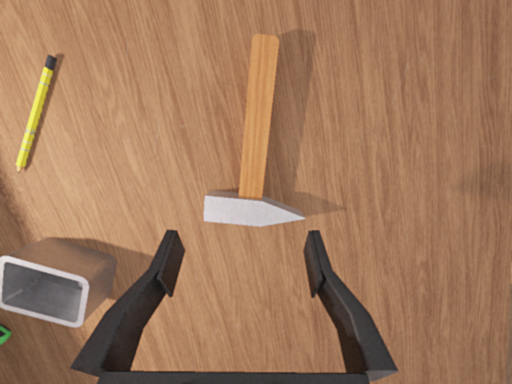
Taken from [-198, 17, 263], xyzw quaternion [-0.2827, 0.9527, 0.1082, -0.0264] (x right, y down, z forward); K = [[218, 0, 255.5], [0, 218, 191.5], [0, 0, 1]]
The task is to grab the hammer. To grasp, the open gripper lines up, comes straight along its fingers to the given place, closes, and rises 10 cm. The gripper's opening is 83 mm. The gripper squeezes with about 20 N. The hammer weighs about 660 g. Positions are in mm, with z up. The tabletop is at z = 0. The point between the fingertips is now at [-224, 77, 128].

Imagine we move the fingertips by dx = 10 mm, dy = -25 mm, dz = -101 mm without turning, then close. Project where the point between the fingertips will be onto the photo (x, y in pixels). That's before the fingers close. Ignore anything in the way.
[254, 177]

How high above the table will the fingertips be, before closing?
27 mm

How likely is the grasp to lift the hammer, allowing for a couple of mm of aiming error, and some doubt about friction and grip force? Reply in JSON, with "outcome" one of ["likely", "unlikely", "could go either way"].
{"outcome": "could go either way"}
